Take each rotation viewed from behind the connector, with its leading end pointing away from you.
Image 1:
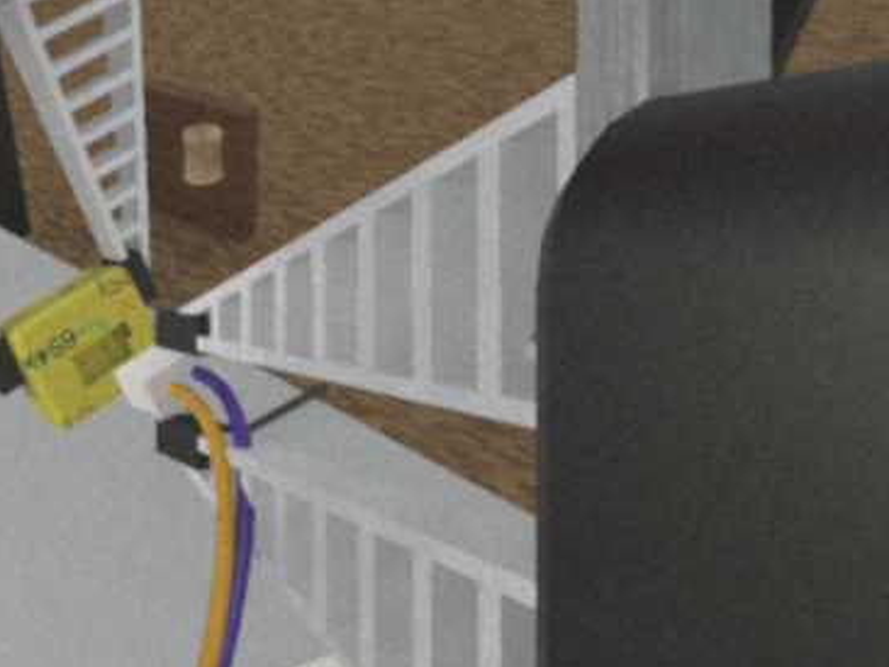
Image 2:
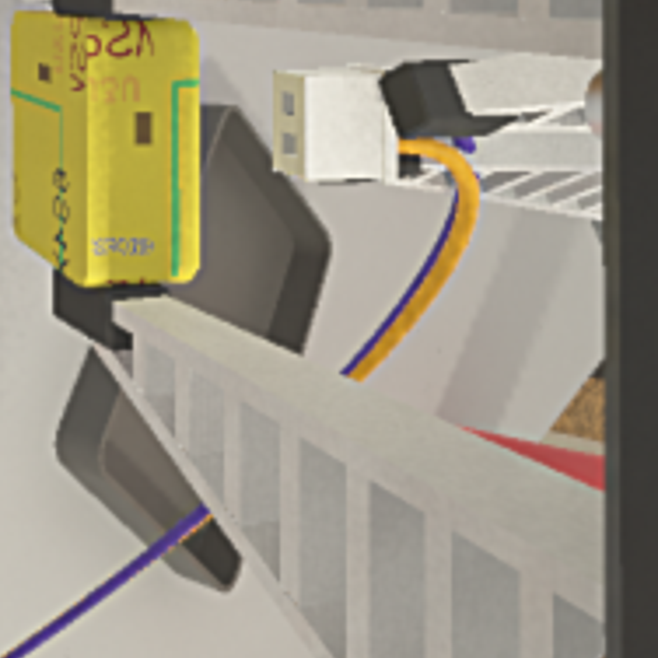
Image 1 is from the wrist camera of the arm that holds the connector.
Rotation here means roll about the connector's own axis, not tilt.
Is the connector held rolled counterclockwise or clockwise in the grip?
Counterclockwise

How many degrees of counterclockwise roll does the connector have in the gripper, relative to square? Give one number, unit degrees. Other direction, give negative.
28.8

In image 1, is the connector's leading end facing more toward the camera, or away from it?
Away
